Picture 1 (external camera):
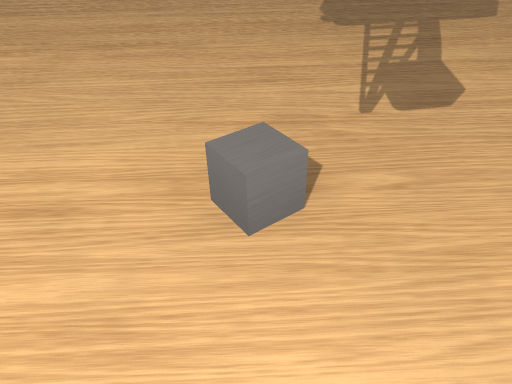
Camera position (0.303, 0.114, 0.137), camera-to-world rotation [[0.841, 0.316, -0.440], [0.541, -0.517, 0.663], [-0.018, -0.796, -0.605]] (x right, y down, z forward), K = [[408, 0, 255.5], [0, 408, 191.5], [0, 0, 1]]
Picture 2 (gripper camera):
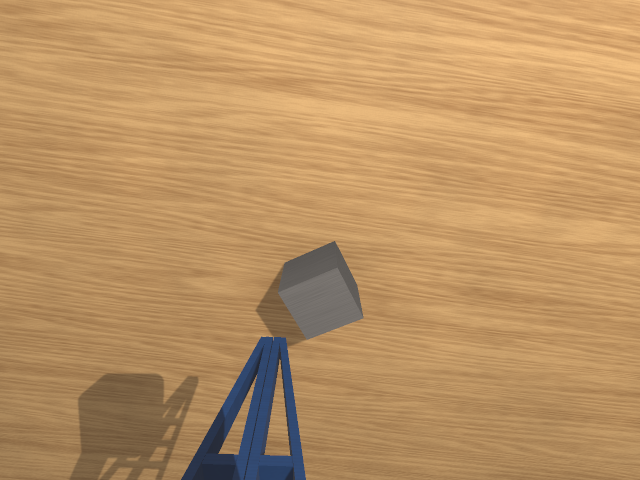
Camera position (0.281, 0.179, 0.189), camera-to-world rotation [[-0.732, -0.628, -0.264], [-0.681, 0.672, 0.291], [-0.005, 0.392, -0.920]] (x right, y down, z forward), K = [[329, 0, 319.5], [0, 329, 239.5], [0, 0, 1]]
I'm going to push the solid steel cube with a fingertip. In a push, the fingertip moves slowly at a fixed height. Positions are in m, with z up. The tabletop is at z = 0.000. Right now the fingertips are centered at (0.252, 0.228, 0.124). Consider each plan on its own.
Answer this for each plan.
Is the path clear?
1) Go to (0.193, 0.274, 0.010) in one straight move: No.
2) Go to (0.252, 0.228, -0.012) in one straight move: No.
